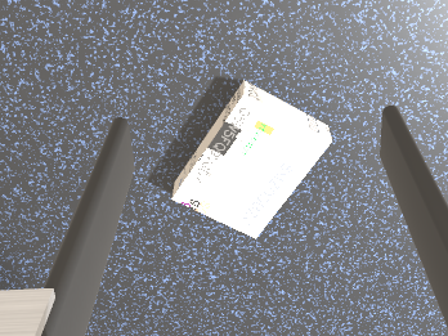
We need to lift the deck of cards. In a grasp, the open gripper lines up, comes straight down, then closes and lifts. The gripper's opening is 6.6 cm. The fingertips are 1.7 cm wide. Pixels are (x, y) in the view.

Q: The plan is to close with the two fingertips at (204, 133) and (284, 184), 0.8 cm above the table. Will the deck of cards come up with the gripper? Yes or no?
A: No
